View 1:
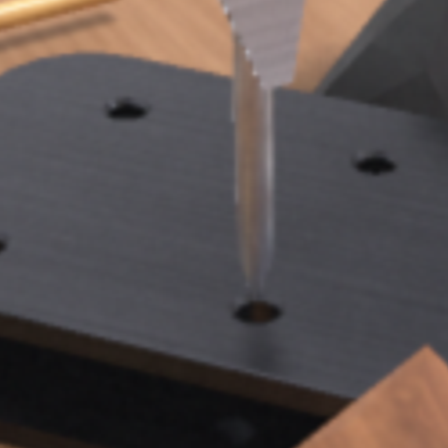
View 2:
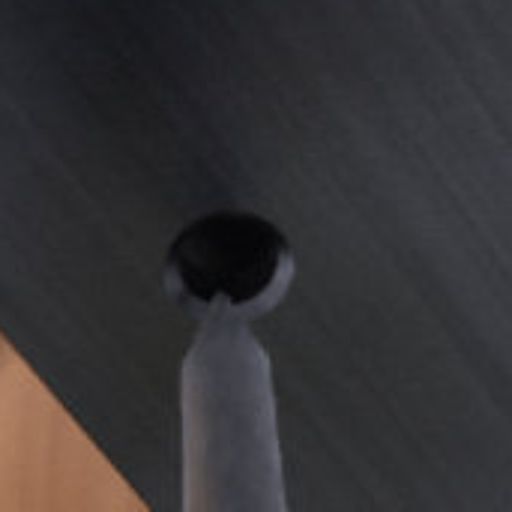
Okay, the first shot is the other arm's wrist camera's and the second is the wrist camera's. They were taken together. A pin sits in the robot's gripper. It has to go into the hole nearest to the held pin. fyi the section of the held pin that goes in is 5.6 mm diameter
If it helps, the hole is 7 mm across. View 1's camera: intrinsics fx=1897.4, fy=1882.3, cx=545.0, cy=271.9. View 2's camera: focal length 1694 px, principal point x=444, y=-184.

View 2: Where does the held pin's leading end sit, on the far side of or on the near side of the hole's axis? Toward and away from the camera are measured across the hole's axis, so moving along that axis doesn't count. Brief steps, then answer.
View 2: tip at x=220, y=297, hole at x=228, y=268
View 1: tip at x=255, y=299, hole at x=257, y=308
Let g be the gap along the axis, d the offset away from view 2's camera, and s the offset to the right in view 2
s ≈ -0.7 mm
In view 2 it looks 1.9 mm out along the axis: 0.51 g + 0.86 d = 1.9
In view 1 it looks 1.5 mm out along the axis: 0.82 g - 0.48 d + 0.32 s = 1.5
Solving: g = 2.5 mm, d = 0.7 mm
So: Far side
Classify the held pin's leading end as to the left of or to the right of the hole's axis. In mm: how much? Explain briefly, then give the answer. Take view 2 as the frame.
Tip at x=220, y=297, hole at x=228, y=268
Gap along the axis ≈ 2.5 mm
Pushed straight in, it lands at x=219, y=278
Its miss has a component of 10.1 px left
Scale that way ≈ 14.55 px/mm
Offset = 10.1 / 14.55 = 0.7 mm
So: Left, 0.7 mm
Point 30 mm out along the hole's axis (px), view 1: x=251, y=146
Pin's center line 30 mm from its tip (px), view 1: x=253, y=137
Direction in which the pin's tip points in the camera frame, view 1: [-0.07, 0.82, 0.57]
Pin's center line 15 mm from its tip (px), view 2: x=230, y=439
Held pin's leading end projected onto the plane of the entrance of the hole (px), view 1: x=256, y=312
